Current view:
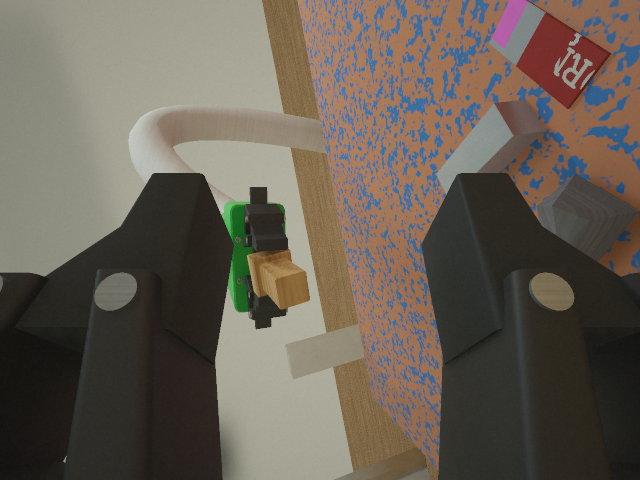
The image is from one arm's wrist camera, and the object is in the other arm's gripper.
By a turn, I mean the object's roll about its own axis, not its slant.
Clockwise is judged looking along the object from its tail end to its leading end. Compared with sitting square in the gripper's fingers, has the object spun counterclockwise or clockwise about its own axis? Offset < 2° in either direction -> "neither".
Clockwise
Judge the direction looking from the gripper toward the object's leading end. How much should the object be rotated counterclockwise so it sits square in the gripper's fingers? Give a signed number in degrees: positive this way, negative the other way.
9.0
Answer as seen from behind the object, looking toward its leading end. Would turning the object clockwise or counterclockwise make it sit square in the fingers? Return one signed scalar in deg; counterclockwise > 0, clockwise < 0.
9.0
